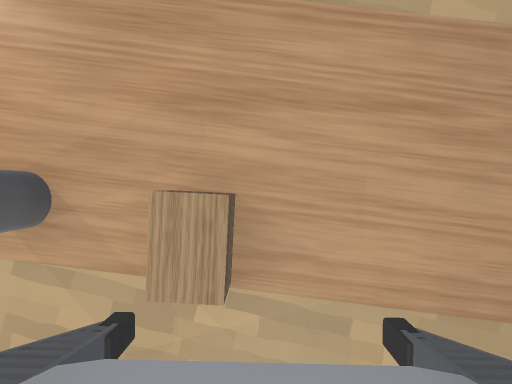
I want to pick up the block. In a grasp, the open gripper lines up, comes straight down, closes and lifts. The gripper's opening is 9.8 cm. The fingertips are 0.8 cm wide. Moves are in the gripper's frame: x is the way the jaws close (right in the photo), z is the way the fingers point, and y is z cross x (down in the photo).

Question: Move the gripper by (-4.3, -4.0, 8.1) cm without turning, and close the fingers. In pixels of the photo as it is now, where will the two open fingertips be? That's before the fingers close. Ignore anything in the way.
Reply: (125, 208) and (267, 210)

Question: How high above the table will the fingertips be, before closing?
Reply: 0.7 cm

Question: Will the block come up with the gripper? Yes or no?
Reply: Yes

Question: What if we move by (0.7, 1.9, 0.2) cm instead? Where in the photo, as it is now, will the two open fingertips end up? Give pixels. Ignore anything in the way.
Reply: (153, 370) and (395, 376)
